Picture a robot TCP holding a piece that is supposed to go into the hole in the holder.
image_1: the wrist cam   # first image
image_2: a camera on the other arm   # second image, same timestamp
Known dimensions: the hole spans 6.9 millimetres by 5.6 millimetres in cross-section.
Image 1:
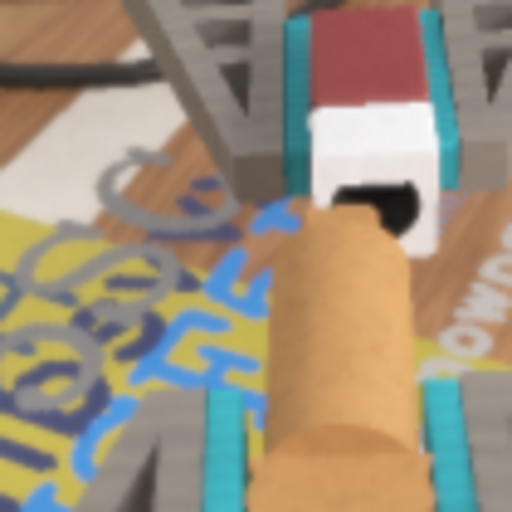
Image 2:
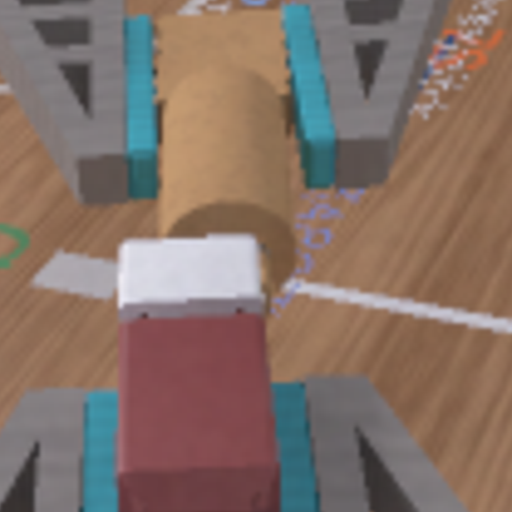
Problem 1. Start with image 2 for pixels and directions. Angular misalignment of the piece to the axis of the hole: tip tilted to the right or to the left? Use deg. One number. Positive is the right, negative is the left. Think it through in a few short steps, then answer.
Tip at (230, 303)
30 mm back along its center line: (222, 96)
If it were straight, that would be at (214, 86)
The difference has a component of 7.7 px to the right
At about 11.75 px/mm, that's 7.7 / 11.75 = 0.7 mm
Its tail end leans asin(0.7 / 30) = 1° that way, so its tip points to the left
=> -1
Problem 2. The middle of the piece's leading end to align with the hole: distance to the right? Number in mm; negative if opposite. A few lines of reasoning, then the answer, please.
Tip at (230, 303), hole at (190, 294)
Gap along the axis ≈ 0.3 mm
Pushed straight in, it lands at (230, 305)
Its miss has a component of 39.5 px to the right
Scale that way ≈ 14.34 px/mm
Offset = 39.5 / 14.34 = 2.8 mm
=> -2.8
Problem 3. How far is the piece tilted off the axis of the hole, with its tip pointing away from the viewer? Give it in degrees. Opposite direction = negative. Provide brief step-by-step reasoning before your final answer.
Tip at (230, 303)
30 mm back along its center line: (222, 96)
If it were straight, that would be at (214, 86)
The difference has a component of 10.2 px away from the viewer
At about 10.68 px/mm, that's 10.2 / 10.68 = 1.0 mm
Its tail end leans asin(1.0 / 30) = 2° that way, so its tip points toward the viewer
=> -2
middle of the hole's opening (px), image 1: (375, 207)
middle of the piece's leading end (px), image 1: (339, 223)
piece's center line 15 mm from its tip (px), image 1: (340, 357)
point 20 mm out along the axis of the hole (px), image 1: (388, 383)
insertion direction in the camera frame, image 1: [0.01, -0.72, 0.70]
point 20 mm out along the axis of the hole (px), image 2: (183, 141)
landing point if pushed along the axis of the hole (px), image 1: (339, 221)
